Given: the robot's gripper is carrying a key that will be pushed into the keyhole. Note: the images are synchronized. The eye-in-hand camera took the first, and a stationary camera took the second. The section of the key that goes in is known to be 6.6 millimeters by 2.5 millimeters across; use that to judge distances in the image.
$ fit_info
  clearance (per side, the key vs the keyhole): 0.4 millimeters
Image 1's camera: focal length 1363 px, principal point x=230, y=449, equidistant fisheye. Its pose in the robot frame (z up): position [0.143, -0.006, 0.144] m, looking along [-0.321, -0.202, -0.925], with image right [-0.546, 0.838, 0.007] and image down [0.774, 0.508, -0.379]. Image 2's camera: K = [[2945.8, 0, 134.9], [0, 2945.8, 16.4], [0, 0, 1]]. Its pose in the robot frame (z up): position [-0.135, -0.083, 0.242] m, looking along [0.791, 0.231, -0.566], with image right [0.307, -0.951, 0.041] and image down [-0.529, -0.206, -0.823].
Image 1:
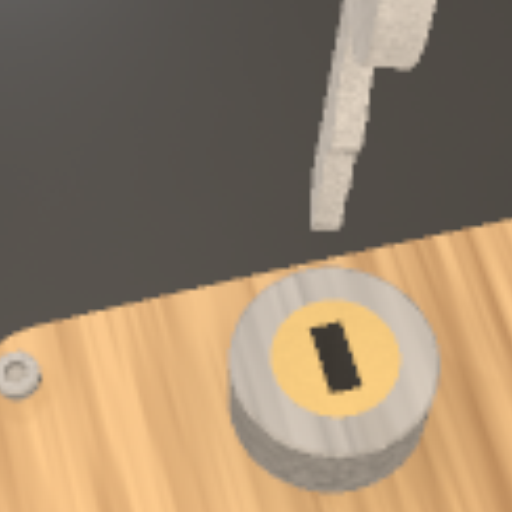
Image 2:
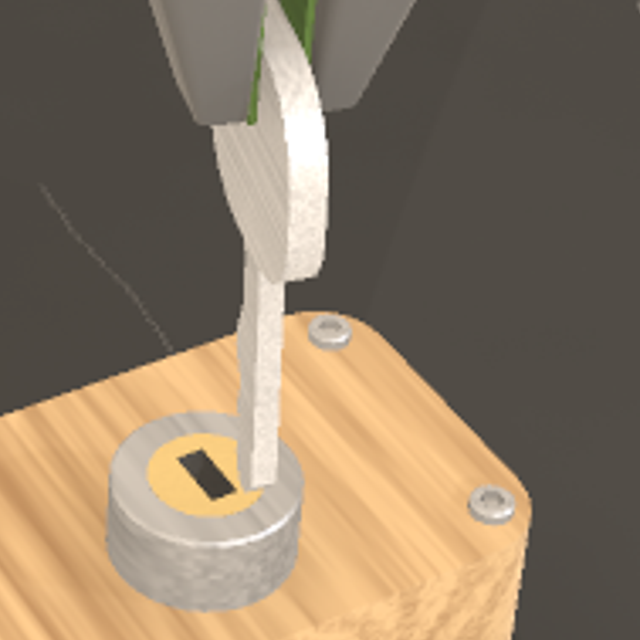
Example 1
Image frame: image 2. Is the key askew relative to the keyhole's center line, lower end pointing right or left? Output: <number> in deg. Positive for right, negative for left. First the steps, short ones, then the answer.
Lower end at x=253, y=483
50 mm back along its center line: x=268, y=92
If it were straight, that would be at x=288, y=84
The difference has a component of 19.4 px left
At about 10.92 px/mm, that's 19.4 / 10.92 = 1.8 mm
Its top leans asin(1.8 / 50) = 2° that way, so its lower end points right
So: 2

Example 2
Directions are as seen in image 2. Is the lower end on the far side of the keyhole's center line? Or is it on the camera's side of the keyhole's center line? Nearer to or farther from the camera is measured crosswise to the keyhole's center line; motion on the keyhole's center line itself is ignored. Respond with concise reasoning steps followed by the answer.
Image 2: lower end at x=253, y=483, keyhole at x=206, y=474
Image 1: lower end at x=323, y=221, keyhole at x=335, y=357
Let g be the gap along the axis, d the offset away from image 2's camera, and s the offset to the right in image 2
s ≈ 4.9 mm
In image 2 it looks -0.5 mm out along the axis: 0.73 g + 0.68 d - 0.01 s = -0.5
In image 1 it looks 12.6 mm out along the axis: 0.45 g - 0.88 d + 0.14 s = 12.6
Solving: g = 8.1 mm, d = -9.4 mm
So: Camera's side

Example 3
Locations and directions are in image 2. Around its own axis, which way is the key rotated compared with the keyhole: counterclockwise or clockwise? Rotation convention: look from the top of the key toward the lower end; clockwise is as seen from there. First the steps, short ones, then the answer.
Across its lower end, its midline runs from x=241, y=485 to x=265, y=481
Matched to the keyhole, that would run from x=242, y=488 to x=264, y=479
So it's rolled about 15° clockwise
So: Clockwise

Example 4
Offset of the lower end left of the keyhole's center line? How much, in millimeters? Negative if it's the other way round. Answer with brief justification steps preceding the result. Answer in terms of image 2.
Lower end at x=253, y=483, keyhole at x=206, y=474
Gap along the axis ≈ 8.1 mm
Pushed straight in, it lands at x=248, y=541
Its miss has a component of 46.7 px right
Scale that way ≈ 9.59 px/mm
Offset = 46.7 / 9.59 = 4.9 mm
So: -4.9

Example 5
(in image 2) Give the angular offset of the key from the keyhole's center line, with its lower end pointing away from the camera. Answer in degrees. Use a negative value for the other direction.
2

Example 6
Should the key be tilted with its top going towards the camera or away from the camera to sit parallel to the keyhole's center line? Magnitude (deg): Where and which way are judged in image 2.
Away, 2 degrees
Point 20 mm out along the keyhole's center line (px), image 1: x=353, y=252
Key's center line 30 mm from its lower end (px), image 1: x=365, y=13
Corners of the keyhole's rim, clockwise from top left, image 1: x=309, y=328, x=340, y=321, x=362, y=386, x=330, y=394
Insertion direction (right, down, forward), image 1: [-0.01, 0.38, 0.93]
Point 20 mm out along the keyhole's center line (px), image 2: x=217, y=330
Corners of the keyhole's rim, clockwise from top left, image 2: x=175, y=458, x=202, y=448, x=238, y=491, x=211, y=501
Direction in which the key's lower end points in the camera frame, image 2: [0.00, 0.81, 0.59]
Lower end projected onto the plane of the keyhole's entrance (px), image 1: x=318, y=264

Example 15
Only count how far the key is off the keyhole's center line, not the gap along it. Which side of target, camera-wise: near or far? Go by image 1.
Far.

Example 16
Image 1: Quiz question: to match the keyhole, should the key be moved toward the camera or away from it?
Toward it

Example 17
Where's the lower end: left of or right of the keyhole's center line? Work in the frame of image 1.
Left

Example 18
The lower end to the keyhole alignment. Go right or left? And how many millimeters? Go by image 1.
Right, 3.1 mm
